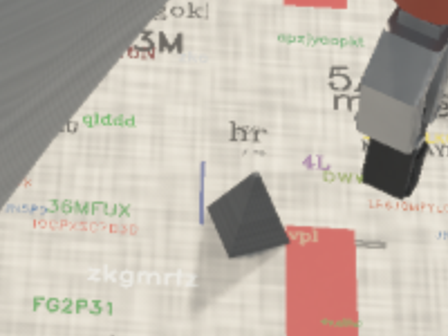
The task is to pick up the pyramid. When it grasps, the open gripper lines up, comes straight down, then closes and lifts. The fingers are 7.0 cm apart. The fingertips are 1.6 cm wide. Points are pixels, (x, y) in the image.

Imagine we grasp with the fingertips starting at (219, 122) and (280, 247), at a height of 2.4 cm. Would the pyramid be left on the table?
No
